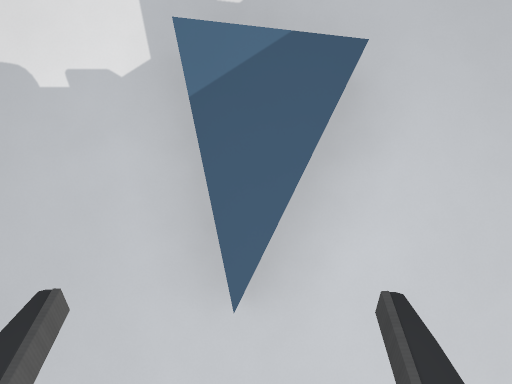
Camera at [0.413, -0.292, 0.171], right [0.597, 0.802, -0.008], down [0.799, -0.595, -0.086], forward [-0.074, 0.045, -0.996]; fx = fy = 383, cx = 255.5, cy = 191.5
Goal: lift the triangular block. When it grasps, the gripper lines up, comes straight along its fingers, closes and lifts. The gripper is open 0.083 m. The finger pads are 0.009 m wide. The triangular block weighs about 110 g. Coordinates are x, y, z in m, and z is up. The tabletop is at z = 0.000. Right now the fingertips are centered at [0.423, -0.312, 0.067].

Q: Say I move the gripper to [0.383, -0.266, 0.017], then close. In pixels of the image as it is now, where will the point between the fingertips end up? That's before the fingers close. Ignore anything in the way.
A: [266, 127]

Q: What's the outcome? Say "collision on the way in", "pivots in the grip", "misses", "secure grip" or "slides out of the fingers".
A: secure grip

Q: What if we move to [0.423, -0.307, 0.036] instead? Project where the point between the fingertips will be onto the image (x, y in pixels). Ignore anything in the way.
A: [241, 273]

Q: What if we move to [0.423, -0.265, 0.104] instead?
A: [414, 178]
